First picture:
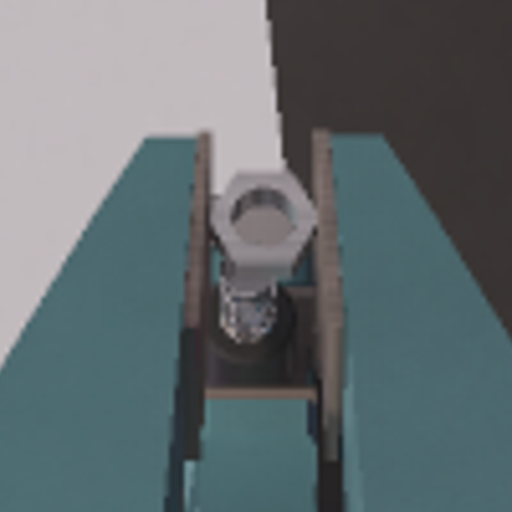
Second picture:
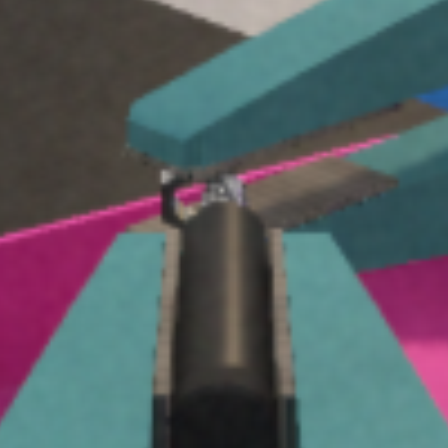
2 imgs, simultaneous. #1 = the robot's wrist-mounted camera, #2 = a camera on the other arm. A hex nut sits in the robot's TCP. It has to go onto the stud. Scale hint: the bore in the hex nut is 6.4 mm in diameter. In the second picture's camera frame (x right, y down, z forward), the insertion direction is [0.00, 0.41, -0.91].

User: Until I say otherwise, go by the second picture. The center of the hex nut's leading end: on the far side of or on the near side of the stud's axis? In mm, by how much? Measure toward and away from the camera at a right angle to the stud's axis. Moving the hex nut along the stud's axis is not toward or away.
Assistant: far side, 1.6 mm
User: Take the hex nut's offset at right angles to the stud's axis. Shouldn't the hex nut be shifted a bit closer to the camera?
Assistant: Yes
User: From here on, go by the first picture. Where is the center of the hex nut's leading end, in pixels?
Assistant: (263, 235)
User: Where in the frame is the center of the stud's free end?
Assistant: (248, 269)
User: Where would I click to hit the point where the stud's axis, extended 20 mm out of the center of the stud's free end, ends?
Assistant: (249, 194)
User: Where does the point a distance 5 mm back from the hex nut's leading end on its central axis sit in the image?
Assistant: (263, 217)
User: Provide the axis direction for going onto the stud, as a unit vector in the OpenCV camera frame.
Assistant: [-0.01, 0.39, 0.92]
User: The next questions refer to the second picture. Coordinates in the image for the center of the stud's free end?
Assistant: (224, 192)
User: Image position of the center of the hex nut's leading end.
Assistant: (197, 203)
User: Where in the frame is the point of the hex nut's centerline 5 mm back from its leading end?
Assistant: (198, 188)
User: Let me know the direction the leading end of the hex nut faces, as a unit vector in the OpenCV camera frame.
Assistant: [0.00, 0.43, -0.91]
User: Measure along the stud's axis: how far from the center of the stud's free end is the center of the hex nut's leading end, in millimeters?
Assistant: 0.2 mm
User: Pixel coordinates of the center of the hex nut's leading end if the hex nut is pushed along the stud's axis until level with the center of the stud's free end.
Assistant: (197, 203)
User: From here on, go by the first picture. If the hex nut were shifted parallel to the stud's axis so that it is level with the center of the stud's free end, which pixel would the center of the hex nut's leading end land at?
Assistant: (263, 236)
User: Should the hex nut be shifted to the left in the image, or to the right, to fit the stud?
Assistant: It should be shifted to the left.
